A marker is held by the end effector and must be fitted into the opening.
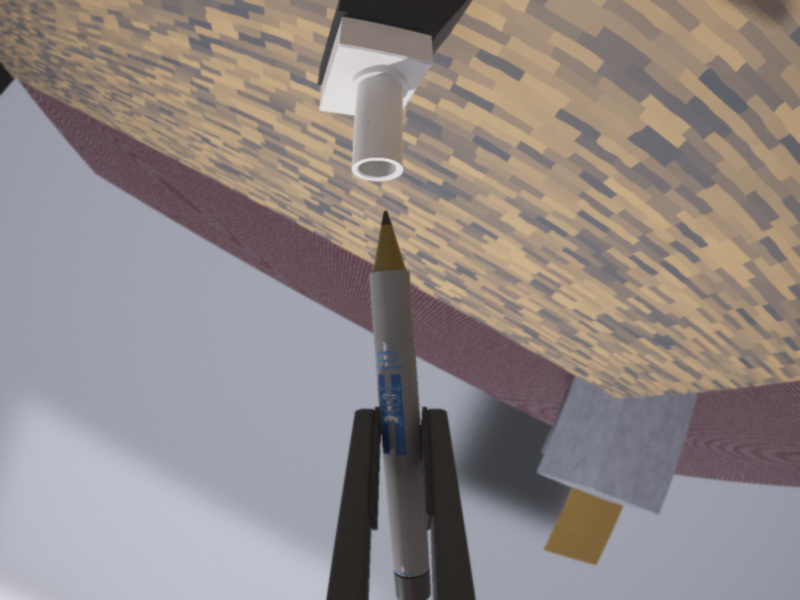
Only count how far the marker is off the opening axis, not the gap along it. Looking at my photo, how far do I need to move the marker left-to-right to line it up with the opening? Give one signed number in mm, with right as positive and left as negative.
-2.8 mm

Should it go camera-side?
No.

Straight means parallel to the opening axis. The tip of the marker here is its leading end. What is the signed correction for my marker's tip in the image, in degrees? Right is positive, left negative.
4°

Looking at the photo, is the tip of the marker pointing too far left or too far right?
It's pointing too far left.

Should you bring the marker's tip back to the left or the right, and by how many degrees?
The right, 4°

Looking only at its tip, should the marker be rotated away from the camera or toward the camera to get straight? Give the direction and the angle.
Away from the camera, 4°

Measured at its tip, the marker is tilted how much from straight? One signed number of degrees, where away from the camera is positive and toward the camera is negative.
-4°
